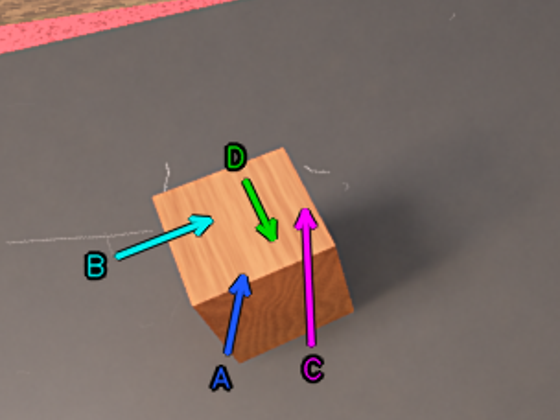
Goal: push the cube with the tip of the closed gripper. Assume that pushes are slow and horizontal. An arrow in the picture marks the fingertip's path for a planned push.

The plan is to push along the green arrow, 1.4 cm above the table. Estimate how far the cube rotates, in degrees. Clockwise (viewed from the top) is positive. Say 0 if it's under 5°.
12
